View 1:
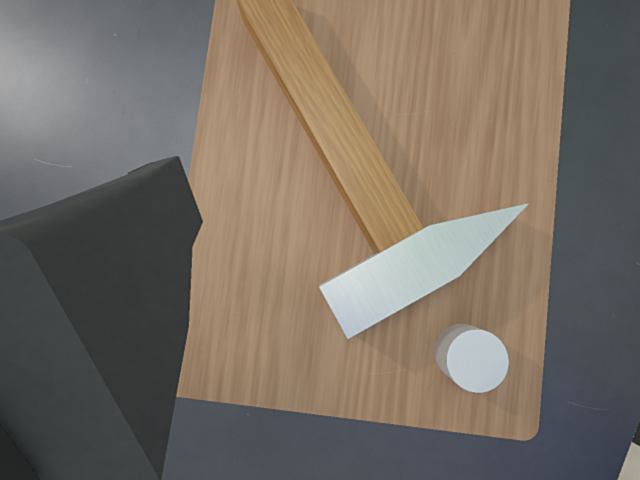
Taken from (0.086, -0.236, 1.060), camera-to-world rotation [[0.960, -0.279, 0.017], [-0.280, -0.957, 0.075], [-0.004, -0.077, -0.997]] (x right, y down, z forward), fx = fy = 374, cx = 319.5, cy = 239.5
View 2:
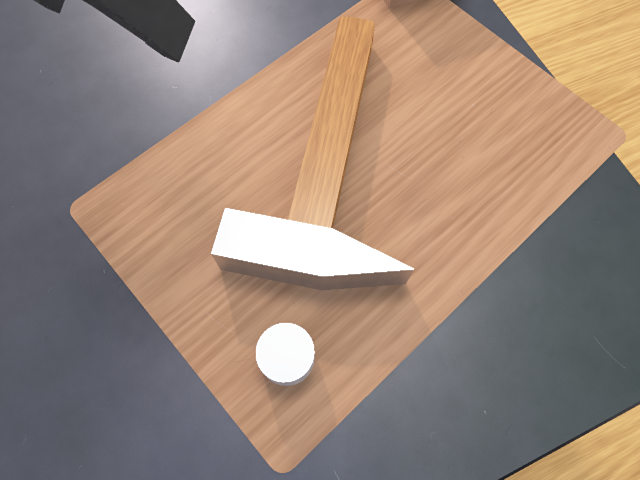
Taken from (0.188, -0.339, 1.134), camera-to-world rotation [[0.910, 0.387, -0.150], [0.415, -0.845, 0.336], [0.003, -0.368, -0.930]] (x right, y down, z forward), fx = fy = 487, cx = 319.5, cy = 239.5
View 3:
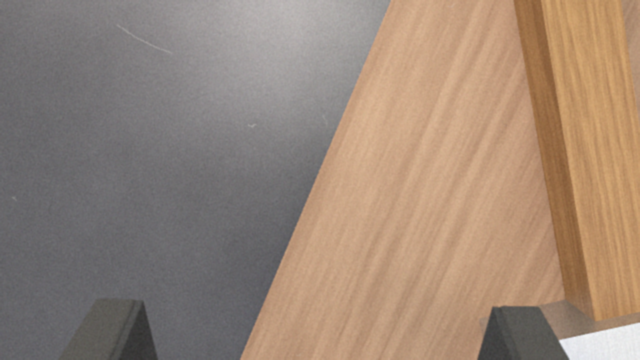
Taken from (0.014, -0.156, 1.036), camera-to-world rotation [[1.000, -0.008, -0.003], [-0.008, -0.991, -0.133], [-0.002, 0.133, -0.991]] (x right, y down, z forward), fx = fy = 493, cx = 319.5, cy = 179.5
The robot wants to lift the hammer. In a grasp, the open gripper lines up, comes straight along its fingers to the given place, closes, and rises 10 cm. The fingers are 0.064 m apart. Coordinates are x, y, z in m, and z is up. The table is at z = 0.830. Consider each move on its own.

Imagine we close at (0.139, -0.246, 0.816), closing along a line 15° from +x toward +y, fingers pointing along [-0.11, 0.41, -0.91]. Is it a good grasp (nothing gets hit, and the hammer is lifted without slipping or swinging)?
No

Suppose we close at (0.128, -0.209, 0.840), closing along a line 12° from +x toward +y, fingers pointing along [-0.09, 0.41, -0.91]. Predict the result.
It's held firmly, and lifts cleanly.

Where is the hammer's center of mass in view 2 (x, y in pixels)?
(300, 241)
